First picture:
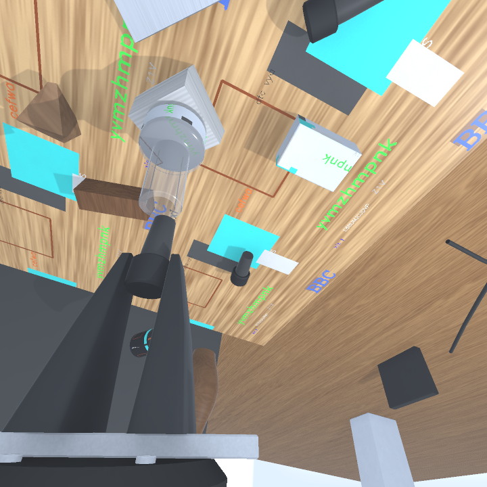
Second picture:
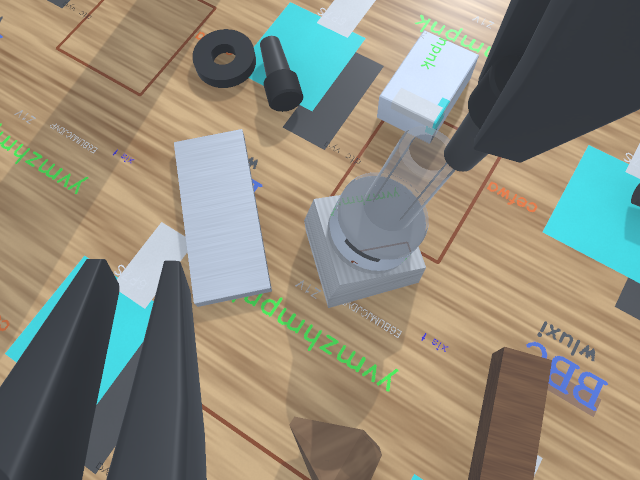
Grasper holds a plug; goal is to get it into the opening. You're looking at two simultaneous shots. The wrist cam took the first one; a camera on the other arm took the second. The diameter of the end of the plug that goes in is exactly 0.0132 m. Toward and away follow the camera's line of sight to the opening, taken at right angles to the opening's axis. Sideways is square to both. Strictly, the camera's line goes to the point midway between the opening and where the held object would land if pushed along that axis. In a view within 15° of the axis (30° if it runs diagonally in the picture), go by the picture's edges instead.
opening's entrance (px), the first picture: (160, 206)
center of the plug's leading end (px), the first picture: (164, 222)
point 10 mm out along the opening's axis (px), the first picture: (157, 222)
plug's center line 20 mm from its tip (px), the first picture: (155, 254)
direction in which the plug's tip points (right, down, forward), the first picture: [0.04, -0.81, 0.59]
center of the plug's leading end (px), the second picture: (459, 156)
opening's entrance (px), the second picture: (429, 152)
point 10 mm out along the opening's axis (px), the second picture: (442, 134)
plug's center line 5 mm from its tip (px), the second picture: (466, 148)
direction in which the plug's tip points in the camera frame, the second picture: [-0.19, 0.35, 0.92]
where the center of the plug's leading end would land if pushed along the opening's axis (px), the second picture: (457, 159)
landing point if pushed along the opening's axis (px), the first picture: (165, 219)
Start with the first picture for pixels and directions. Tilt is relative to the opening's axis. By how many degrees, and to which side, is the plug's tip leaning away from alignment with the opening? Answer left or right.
4 degrees, right
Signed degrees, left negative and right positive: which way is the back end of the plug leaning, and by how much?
-4°
